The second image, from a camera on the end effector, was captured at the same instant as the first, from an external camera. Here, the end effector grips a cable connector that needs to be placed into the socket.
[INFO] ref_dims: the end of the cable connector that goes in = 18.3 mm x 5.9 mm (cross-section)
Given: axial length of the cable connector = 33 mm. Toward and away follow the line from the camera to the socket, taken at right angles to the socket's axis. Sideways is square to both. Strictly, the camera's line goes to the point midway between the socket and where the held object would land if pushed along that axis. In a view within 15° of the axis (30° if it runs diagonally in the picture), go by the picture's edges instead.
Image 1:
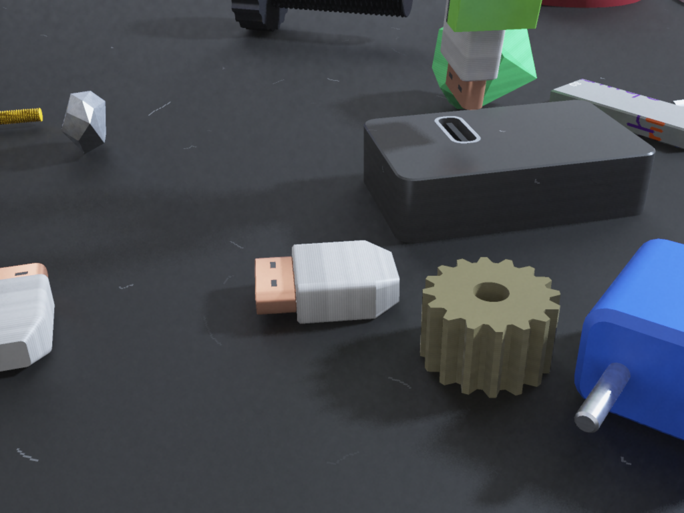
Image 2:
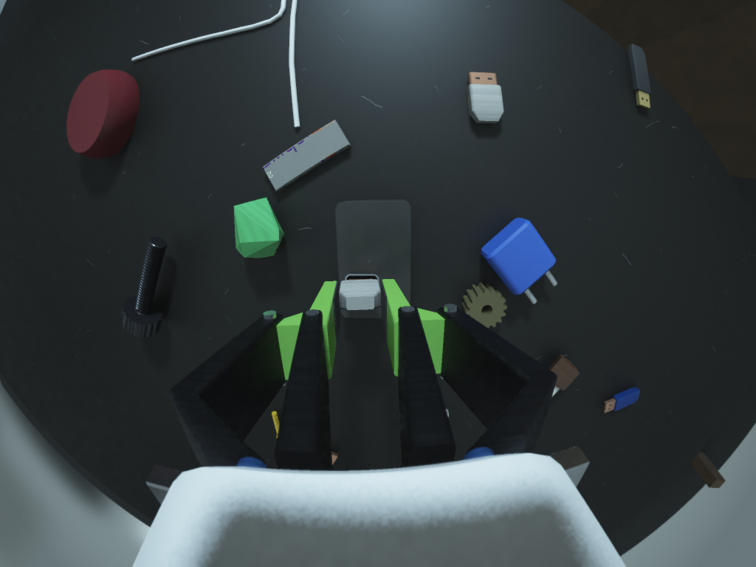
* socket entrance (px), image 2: x=362, y=280
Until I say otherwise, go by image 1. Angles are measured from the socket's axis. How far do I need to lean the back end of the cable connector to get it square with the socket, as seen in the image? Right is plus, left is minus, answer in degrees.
-4°
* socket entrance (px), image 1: x=457, y=129
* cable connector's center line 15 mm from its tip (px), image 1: x=470, y=45
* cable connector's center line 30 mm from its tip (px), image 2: x=360, y=301
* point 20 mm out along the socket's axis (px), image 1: x=461, y=61
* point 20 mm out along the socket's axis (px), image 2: x=357, y=291
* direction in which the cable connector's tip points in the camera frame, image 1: [-0.04, 0.79, 0.61]
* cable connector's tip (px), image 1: x=463, y=95
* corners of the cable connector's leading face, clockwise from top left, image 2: x=343, y=279, x=375, y=278, x=375, y=288, x=344, y=289
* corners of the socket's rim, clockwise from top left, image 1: x=436, y=118, x=456, y=116, x=479, y=140, x=457, y=142
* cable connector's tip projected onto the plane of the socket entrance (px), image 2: x=361, y=278
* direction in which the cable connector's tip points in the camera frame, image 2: [-0.06, -0.28, 0.96]
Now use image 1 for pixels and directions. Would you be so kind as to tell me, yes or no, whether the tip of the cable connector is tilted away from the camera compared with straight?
Yes
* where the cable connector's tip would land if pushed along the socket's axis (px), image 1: x=461, y=128
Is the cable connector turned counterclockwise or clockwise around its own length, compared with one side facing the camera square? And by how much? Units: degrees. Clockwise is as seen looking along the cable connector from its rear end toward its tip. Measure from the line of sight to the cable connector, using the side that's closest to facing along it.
counterclockwise, 23°
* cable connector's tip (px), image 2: x=359, y=284
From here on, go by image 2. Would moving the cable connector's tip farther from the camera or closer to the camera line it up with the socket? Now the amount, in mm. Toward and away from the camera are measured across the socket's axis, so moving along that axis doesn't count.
farther, 1 mm
